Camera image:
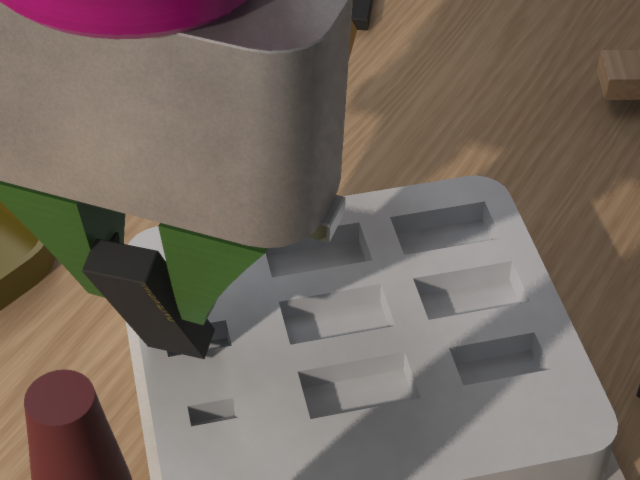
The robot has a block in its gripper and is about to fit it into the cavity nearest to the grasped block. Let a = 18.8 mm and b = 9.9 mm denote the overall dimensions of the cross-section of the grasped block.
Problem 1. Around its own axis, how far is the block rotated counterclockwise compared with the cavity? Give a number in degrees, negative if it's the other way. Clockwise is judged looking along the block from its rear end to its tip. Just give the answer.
-32

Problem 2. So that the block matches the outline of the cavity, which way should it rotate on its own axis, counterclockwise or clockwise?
counterclockwise

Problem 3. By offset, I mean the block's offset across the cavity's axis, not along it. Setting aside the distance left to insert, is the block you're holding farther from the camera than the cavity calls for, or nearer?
Nearer

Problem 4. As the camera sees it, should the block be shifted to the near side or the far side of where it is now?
the far side

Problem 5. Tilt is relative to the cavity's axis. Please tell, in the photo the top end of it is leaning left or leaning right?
left

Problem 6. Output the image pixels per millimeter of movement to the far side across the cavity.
2.5

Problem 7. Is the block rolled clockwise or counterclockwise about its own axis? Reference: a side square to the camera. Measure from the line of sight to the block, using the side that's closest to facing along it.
counterclockwise

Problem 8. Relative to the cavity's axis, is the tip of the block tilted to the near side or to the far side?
far side

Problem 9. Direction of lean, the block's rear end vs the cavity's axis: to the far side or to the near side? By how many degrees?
15 deg to the near side

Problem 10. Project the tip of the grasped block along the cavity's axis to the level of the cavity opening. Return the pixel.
(182, 343)

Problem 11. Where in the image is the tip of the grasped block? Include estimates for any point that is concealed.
(181, 338)

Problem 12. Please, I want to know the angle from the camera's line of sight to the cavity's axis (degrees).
40

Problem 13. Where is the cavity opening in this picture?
(197, 338)

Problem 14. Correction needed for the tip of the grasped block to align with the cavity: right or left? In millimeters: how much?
5 mm right

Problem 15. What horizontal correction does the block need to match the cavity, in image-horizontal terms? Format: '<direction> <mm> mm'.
right 5 mm

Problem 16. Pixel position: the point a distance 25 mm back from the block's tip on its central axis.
(155, 306)

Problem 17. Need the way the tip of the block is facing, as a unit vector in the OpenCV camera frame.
[0.19, 0.44, 0.88]

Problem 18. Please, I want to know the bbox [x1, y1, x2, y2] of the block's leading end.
[148, 317, 215, 359]

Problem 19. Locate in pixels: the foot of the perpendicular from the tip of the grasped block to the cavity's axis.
(196, 333)
